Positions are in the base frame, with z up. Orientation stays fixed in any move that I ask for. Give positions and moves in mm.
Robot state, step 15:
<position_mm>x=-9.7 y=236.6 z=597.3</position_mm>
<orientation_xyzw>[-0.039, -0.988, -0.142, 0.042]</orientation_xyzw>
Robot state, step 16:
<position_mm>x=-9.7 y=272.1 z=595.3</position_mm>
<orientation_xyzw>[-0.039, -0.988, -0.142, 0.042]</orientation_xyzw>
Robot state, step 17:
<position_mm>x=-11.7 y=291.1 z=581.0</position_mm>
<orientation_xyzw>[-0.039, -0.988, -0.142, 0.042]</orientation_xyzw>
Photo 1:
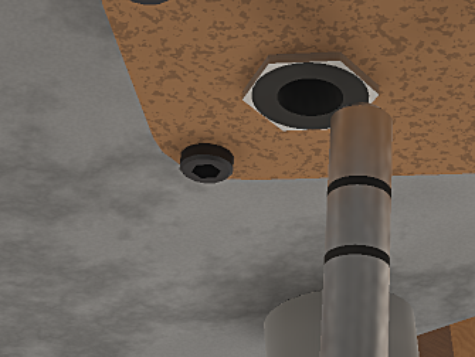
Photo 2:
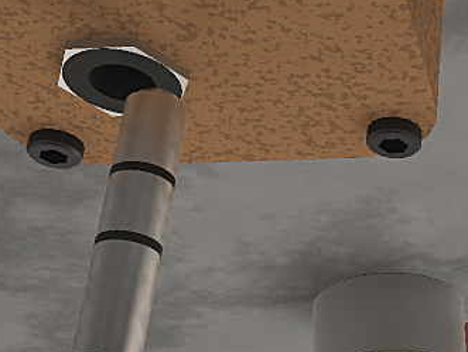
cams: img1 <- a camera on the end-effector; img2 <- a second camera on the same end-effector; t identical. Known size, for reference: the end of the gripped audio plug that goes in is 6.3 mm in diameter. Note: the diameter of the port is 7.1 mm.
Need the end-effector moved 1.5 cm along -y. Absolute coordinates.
x=-11.7 y=276.1 z=581.0
